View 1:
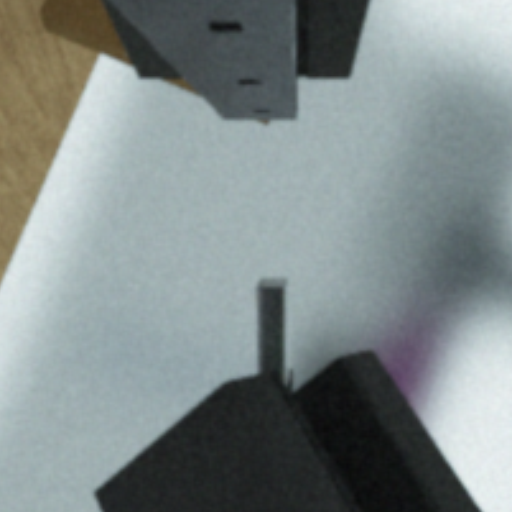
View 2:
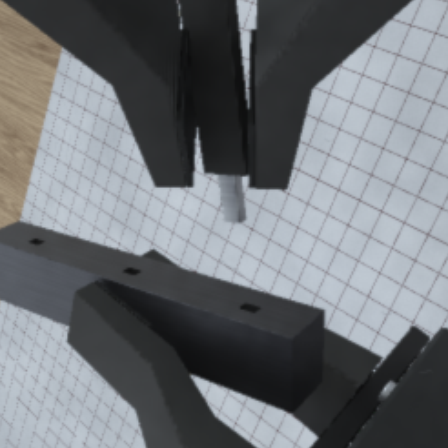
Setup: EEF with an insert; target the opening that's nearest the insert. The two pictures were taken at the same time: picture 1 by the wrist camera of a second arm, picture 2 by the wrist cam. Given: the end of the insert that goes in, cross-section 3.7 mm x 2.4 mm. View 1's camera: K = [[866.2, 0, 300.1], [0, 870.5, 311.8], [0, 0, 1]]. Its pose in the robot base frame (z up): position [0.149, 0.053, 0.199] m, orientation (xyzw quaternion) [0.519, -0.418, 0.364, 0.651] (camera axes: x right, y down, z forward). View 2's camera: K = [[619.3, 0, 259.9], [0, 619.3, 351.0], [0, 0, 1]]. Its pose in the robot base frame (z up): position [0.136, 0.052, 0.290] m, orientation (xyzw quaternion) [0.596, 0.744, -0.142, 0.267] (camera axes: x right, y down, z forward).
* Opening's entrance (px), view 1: [225, 26]
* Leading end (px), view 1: [272, 281]
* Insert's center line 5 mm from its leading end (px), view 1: [273, 344]
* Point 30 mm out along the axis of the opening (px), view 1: [229, 420]
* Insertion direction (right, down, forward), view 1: [0.00, -0.99, -0.13]
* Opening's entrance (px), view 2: [250, 307]
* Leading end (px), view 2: [235, 220]
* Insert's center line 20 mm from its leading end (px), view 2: [219, 96]
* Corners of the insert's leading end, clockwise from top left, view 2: [222, 221], [230, 217], [247, 219], [240, 223]
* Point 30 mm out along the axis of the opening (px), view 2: [243, 150]
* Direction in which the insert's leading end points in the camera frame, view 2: [0.10, 0.85, 0.51]
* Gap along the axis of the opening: 0.019 m
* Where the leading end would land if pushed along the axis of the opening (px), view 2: [239, 316]
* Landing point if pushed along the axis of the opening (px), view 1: [271, 26]
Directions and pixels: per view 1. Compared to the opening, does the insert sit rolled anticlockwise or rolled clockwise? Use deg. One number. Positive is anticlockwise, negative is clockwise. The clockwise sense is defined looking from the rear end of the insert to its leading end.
1.3
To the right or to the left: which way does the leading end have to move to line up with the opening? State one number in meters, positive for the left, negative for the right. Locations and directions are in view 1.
0.003
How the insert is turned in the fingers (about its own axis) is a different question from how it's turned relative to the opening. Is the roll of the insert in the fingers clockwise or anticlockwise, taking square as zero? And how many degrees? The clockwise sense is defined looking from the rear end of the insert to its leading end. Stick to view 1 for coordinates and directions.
31.8 deg clockwise
